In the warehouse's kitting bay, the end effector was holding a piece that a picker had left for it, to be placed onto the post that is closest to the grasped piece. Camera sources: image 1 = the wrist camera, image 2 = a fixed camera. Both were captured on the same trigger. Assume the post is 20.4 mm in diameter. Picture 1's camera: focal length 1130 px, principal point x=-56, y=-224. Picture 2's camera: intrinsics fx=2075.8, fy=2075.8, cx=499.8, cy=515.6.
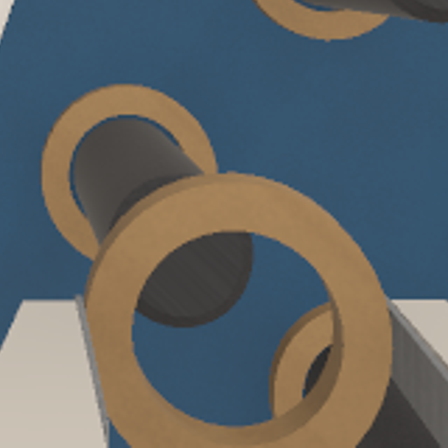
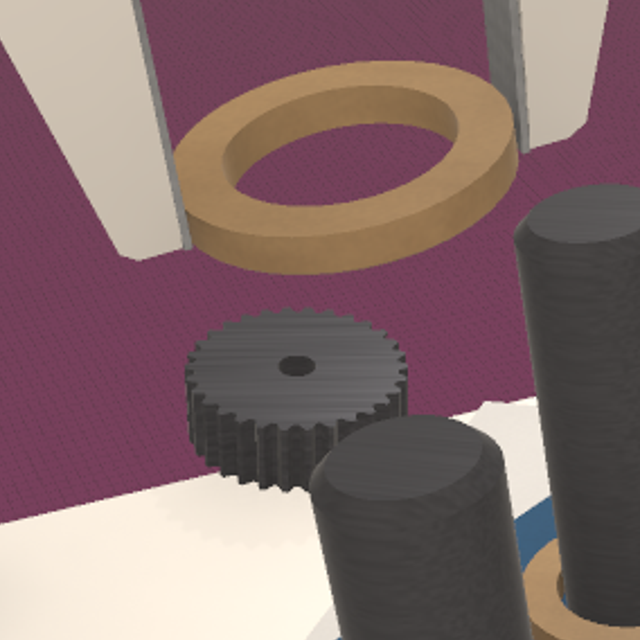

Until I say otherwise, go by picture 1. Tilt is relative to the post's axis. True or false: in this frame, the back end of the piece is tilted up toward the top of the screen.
False
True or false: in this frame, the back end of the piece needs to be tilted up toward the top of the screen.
True
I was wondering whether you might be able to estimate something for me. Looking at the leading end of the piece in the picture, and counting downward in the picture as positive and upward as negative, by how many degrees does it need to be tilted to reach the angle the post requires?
+5°
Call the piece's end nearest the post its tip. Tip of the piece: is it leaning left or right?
Right.
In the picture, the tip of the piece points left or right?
right
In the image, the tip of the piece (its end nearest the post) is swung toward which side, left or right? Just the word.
right
